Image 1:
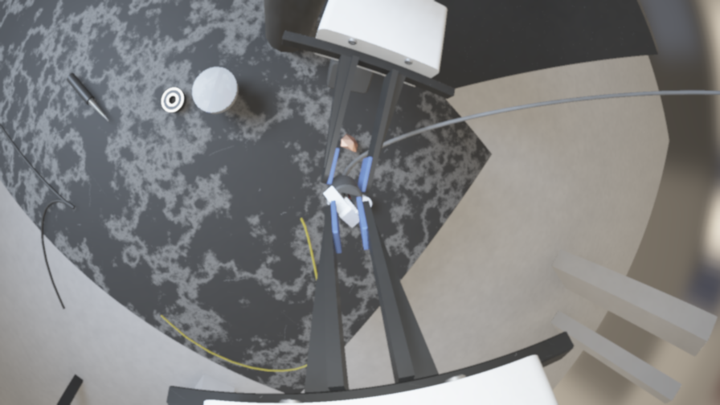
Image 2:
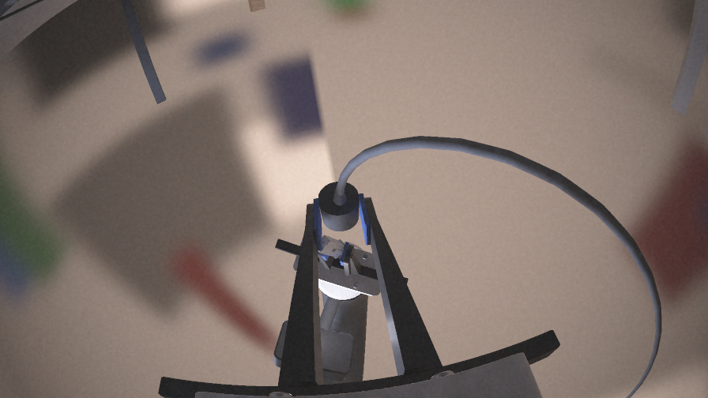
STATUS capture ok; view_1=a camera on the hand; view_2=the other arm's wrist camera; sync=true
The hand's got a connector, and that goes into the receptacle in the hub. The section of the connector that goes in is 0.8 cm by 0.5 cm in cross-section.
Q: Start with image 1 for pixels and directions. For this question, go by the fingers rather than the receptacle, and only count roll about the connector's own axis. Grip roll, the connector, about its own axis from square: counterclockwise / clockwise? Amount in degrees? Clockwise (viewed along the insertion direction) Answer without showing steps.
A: counterclockwise, 26°
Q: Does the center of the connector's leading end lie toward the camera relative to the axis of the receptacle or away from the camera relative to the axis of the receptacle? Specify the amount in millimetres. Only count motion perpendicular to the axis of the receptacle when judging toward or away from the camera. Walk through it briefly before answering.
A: Image 1: tip at (332, 193), receptacle at (348, 199)
Image 2: tip at (321, 243), receptacle at (341, 218)
Let g be the gap along the axis, d the offset away from image 1's camera, and s the offset to the right in image 1
s ≈ -6.6 mm
In image 1 it looks -4.6 mm out along the axis: 0.42 g + 0.91 d + 0.05 s = -4.6
In image 2 it looks 11.7 mm out along the axis: 0.47 g - 0.76 d + 0.45 s = 11.7
Solving: g = 13.5 mm, d = -10.9 mm
Answer: toward, 10.9 mm
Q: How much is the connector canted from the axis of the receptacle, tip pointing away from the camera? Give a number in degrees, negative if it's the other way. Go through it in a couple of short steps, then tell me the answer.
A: Tip at (332, 193)
10 mm back along its center line: (342, 207)
If it were straight, that would be at (334, 202)
The difference has a component of 7.4 px away from the camera
At about 2.17 px/mm, that's 7.4 / 2.17 = 3.4 mm
Its back end leans asin(3.4 / 10) = 20° that way, so its tip points toward the camera
Answer: -20
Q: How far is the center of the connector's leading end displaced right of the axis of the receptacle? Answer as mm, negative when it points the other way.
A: -6.6
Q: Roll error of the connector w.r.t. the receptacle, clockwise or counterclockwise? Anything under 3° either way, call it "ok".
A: clockwise
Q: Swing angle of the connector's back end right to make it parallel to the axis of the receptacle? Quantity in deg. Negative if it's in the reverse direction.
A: -17
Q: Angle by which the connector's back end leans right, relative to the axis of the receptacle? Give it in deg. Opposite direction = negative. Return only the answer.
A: +17
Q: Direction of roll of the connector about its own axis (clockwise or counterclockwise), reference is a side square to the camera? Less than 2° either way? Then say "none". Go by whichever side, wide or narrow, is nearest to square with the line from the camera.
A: counterclockwise
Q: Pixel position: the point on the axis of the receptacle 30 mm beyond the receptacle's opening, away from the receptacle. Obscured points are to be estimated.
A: (358, 227)
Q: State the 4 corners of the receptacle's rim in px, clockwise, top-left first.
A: (341, 192), (357, 195), (354, 205), (338, 202)
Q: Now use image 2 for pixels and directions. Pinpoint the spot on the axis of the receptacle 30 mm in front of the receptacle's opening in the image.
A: (344, 243)
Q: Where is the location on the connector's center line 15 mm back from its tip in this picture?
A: (336, 248)
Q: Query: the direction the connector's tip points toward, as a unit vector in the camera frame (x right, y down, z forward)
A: [-0.41, -0.30, -0.86]
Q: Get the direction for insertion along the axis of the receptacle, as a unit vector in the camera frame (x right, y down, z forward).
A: [-0.01, -0.53, -0.85]
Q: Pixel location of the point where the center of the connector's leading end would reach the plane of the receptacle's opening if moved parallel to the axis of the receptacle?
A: (318, 232)
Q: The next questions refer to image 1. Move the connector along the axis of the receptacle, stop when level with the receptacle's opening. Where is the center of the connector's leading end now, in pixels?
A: (329, 183)
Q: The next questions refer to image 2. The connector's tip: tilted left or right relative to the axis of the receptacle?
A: left
